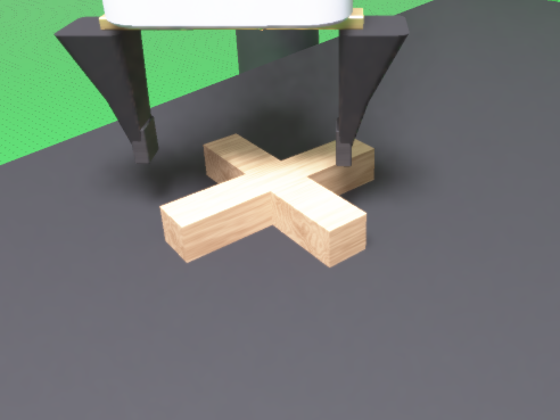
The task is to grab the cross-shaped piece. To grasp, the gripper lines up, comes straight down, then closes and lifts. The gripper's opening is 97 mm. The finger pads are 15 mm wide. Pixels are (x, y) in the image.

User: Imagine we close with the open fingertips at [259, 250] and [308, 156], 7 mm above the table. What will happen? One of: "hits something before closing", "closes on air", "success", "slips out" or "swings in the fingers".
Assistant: success
